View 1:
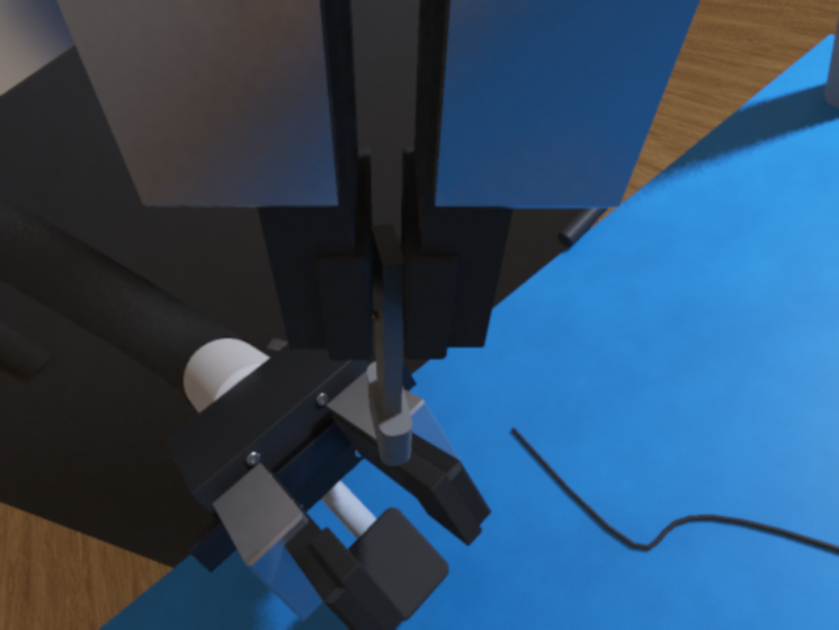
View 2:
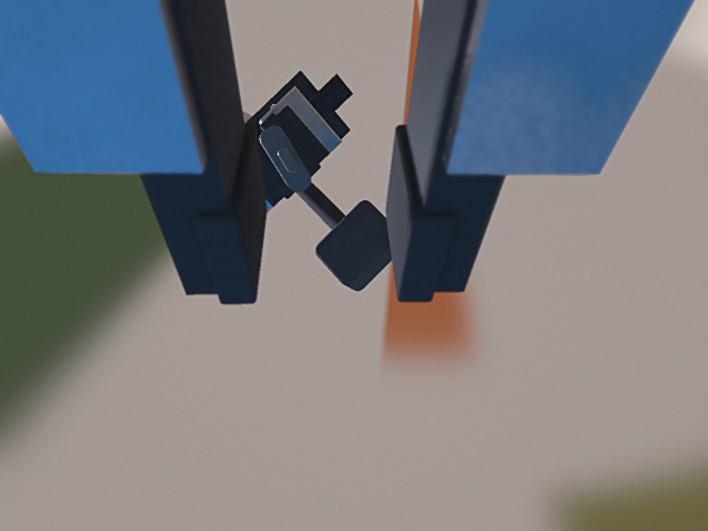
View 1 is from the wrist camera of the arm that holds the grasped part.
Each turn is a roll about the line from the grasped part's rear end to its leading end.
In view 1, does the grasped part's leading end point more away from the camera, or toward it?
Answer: Away
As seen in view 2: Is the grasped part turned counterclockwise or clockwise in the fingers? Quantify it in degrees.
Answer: 11° clockwise
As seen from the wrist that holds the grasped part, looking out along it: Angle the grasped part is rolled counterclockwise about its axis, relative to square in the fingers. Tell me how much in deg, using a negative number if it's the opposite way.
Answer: 11
